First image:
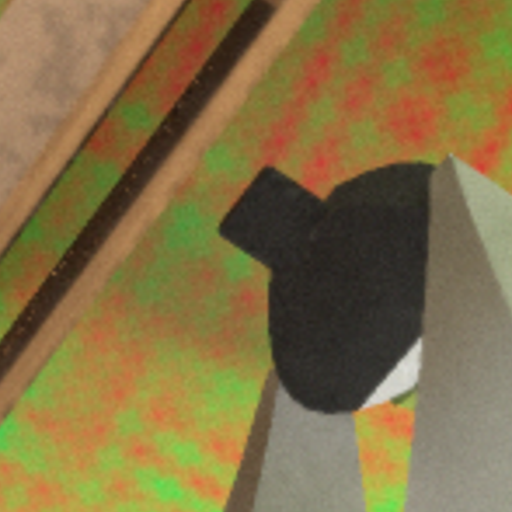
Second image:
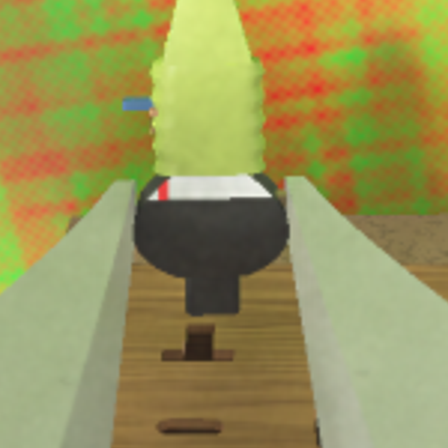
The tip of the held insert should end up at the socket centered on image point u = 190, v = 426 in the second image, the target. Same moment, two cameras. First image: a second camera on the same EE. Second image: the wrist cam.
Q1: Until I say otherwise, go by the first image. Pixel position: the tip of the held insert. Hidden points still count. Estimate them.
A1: (242, 198)
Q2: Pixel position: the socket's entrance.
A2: (160, 176)
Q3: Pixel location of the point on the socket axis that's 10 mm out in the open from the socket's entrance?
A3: (260, 249)
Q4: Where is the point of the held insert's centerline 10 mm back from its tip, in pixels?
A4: (333, 259)
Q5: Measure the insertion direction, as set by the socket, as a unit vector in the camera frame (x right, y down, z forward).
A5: [-0.81, -0.59, 0.05]
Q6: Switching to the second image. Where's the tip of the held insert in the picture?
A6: (212, 312)
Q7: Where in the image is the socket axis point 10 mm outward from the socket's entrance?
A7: (188, 364)
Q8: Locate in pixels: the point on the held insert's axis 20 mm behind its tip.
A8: (209, 183)
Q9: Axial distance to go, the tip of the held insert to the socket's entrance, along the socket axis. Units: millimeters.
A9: 7.6 mm
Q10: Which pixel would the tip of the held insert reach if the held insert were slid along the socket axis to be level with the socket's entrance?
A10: (214, 356)
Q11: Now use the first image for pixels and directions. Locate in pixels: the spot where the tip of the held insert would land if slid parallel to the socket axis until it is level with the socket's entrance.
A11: (173, 148)
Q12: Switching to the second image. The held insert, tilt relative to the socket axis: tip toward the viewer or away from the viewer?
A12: toward
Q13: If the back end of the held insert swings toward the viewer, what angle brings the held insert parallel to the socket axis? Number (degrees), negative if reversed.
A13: 7
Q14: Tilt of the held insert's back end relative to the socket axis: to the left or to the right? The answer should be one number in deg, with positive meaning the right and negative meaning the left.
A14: 0
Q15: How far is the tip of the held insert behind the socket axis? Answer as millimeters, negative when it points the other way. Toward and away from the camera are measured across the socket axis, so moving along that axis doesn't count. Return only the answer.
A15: 17.3
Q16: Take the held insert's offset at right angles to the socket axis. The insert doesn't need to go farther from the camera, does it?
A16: No, it doesn't.
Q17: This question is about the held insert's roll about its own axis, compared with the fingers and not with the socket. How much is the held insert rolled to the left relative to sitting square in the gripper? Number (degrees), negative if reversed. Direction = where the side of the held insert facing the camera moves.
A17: 0
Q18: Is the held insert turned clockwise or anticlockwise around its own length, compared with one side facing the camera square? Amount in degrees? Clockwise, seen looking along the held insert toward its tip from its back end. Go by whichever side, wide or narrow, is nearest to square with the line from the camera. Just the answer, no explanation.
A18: 0 degrees
